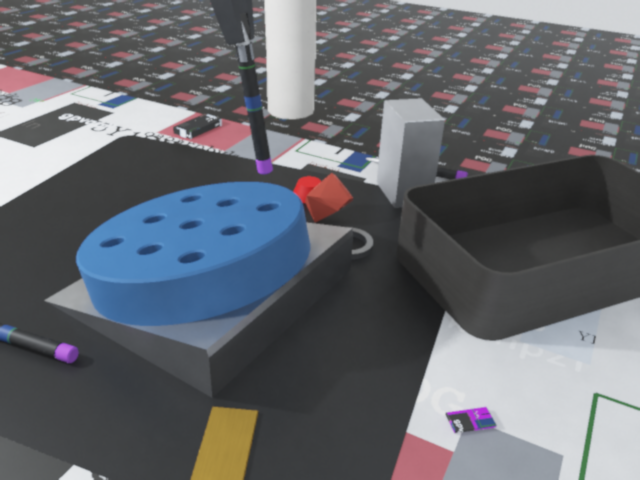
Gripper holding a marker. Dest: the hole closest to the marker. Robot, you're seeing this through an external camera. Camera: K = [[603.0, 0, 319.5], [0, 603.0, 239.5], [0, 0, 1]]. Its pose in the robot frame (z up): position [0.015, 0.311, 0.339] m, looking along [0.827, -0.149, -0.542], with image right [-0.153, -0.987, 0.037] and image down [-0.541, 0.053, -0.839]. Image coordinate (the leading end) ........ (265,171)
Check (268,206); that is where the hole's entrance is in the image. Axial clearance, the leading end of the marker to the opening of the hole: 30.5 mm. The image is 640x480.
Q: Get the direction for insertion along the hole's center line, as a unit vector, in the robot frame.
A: [-0.16, -0.18, -0.97]

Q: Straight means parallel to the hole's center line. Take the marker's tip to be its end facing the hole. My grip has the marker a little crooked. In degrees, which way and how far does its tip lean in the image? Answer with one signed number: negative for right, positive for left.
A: 1.8°

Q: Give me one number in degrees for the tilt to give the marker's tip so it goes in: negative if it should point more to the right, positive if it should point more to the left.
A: -1.8°
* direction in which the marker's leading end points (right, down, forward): [0.11, 0.83, 0.55]

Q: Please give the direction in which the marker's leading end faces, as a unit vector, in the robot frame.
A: [-0.01, -0.14, -0.99]

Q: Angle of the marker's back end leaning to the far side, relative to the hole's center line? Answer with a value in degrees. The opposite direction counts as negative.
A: -8.4

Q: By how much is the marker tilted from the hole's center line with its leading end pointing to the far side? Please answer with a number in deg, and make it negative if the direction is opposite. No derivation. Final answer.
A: 8.4

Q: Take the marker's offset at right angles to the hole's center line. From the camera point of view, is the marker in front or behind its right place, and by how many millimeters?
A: In front, 6.2 mm

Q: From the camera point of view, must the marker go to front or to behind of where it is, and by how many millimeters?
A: To behind, 6.2 mm
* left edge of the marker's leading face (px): (259,172)

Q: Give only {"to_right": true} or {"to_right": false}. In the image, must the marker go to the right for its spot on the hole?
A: {"to_right": false}

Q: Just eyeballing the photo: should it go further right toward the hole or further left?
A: It should go further left.
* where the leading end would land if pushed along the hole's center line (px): (273,208)
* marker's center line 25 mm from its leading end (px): (260,141)

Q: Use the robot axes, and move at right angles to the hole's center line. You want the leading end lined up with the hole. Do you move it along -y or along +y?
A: +y
